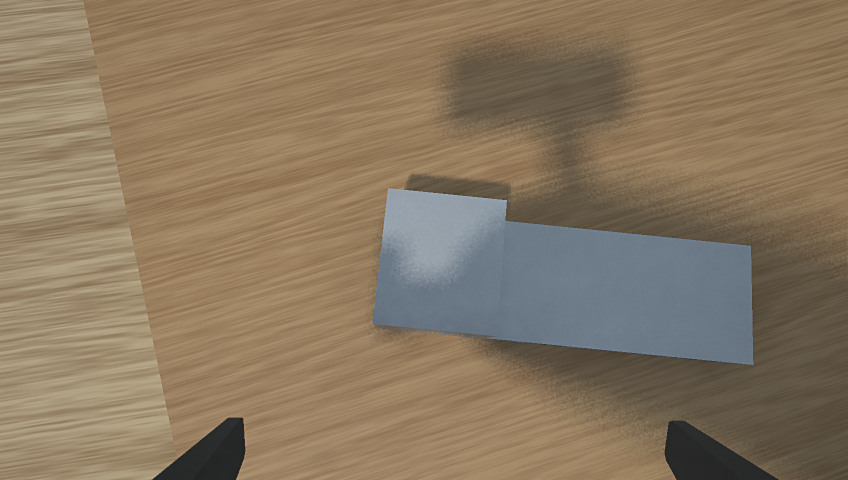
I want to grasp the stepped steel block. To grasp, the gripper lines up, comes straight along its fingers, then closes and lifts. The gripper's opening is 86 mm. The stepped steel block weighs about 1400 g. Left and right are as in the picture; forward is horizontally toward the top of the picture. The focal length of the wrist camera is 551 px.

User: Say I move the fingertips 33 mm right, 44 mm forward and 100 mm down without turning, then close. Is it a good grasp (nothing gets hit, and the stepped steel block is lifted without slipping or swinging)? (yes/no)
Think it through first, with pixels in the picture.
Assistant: Open fingertips: [408, 280] and [623, 283]
Their height above the table: 25 mm
Way in: a finger hits the stepped steel block at [402, 309].
Answer: no
